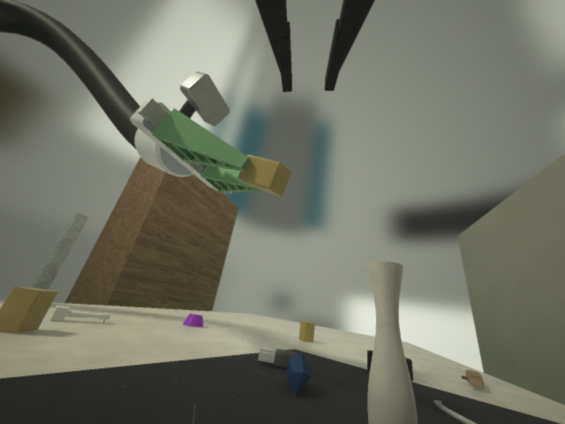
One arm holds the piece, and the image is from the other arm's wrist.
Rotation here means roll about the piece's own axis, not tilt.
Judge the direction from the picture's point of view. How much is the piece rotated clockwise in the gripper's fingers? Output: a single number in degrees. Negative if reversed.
-14
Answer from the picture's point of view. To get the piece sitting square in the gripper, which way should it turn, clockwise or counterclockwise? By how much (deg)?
Clockwise, 14°
